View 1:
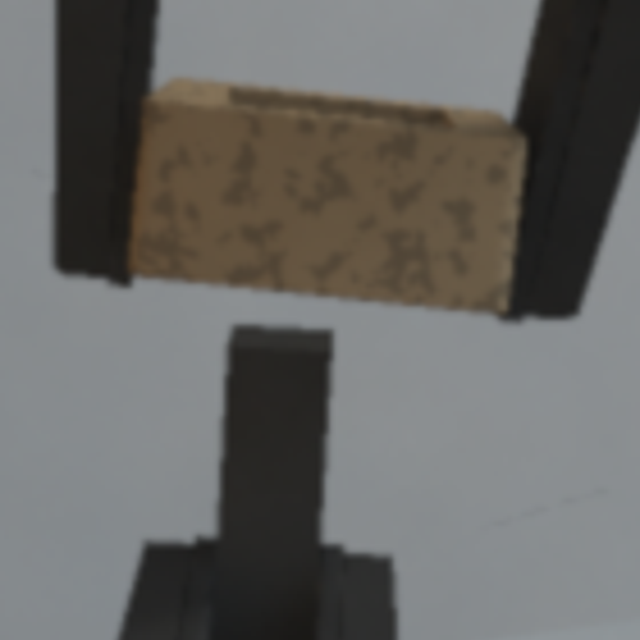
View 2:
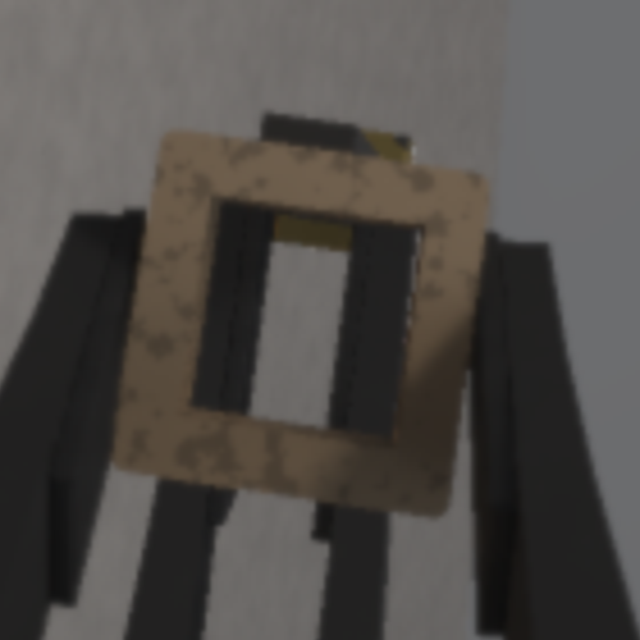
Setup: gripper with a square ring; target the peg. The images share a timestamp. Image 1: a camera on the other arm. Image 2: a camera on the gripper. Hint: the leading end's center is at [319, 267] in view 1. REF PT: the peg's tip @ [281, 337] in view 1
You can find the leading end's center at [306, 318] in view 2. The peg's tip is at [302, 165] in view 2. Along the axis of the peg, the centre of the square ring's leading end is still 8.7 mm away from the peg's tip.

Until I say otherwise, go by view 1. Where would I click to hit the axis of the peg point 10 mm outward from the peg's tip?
[288, 223]
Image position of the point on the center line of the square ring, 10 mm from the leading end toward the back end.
[332, 141]
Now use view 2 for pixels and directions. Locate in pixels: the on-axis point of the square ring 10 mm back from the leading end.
[303, 319]
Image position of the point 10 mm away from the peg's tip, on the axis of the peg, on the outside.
[294, 160]
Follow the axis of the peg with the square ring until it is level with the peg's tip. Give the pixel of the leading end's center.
[312, 315]
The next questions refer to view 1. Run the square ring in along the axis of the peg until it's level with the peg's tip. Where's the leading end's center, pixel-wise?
[312, 375]
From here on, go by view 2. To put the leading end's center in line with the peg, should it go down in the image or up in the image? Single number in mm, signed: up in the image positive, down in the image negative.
13.6
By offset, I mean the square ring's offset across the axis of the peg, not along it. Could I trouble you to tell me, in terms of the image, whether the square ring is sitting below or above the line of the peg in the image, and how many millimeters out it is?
Below, 13.6 mm
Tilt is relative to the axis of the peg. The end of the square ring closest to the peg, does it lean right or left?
It leans left.
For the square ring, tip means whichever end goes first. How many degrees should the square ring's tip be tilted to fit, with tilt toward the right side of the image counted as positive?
2.7°
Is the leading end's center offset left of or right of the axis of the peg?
Right
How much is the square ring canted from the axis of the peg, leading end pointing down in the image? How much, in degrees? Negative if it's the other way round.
1.1
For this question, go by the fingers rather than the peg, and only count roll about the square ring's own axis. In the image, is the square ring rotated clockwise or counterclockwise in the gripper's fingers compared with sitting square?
clockwise
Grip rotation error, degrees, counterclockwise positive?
-4.4°
